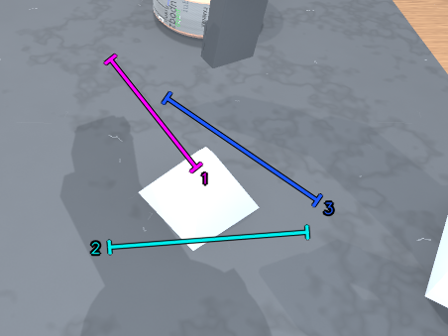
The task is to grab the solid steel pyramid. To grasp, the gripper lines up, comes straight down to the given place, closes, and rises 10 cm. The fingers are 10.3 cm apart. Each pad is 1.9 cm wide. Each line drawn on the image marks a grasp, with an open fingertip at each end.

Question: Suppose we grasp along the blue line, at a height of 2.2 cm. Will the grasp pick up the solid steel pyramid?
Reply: No.
